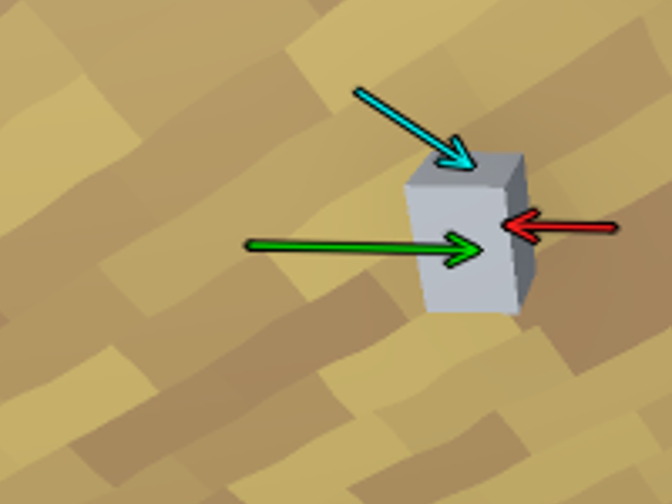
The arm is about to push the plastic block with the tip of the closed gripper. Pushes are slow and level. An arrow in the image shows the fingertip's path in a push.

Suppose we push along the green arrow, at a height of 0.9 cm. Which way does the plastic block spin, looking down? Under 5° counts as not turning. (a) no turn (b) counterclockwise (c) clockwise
b
